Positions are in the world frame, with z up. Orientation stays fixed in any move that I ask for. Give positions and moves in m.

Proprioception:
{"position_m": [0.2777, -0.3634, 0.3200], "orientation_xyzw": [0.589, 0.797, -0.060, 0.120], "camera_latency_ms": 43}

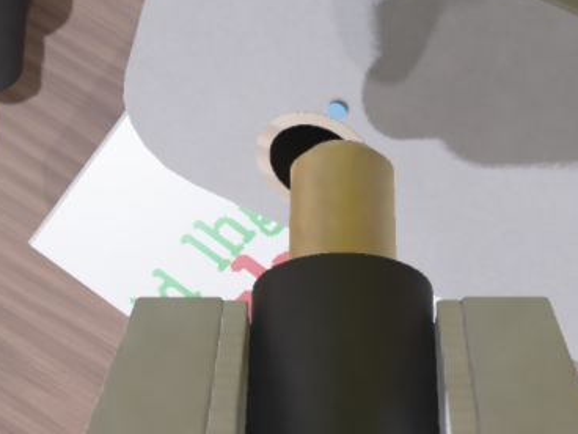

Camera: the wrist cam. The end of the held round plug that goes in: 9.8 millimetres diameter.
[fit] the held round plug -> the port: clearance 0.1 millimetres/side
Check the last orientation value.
[0.589, 0.797, -0.060, 0.120]
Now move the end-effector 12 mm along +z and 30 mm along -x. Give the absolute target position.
[0.2477, -0.3634, 0.3320]
